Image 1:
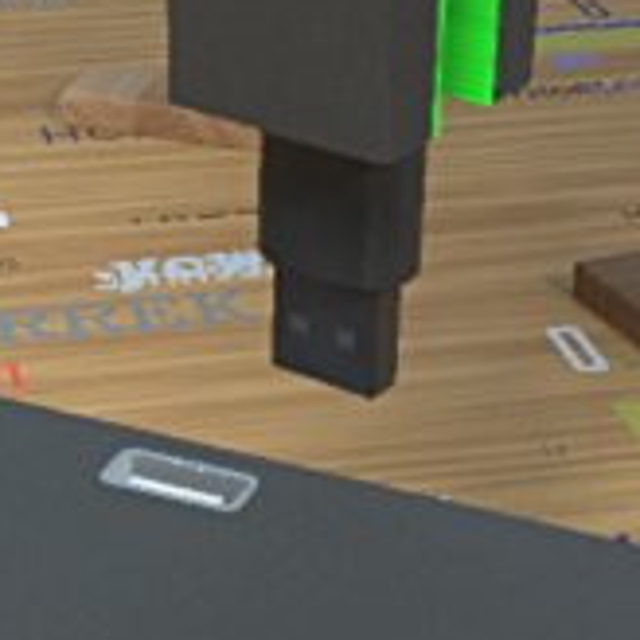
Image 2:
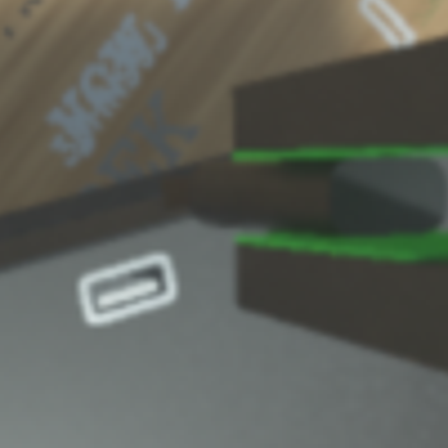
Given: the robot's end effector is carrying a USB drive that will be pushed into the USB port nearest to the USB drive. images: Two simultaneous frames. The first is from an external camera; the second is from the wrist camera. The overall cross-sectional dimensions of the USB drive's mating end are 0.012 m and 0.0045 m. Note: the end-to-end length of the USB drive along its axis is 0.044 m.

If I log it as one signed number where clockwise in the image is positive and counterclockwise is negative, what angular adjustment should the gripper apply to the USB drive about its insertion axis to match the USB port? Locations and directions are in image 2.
-12°

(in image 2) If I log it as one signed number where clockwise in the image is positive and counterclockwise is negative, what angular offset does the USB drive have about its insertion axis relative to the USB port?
12°

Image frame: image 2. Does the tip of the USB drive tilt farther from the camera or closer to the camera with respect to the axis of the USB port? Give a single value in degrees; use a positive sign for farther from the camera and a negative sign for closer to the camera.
0

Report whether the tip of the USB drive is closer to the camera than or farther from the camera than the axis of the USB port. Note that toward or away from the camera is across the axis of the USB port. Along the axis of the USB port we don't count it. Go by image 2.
farther

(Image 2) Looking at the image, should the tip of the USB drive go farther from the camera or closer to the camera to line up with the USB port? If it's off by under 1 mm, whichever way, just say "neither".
closer
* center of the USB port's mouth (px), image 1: (179, 479)
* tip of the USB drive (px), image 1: (333, 375)
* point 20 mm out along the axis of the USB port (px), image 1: (181, 291)
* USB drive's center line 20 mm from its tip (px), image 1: (340, 187)
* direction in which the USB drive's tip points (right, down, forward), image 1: [-0.01, 0.92, 0.38]
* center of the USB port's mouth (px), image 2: (128, 288)
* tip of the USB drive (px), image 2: (199, 190)
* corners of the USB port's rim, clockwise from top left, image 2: (85, 283), (162, 260), (170, 293), (93, 317)
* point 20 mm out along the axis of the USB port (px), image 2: (190, 302)
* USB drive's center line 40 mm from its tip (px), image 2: (365, 195)
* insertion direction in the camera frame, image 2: [-0.37, -0.01, 0.93]
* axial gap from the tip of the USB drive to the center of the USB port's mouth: 8 mm
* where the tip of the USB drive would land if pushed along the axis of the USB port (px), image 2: (175, 190)
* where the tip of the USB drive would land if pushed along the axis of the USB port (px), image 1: (330, 445)

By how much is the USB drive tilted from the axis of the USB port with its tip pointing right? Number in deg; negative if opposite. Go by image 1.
0
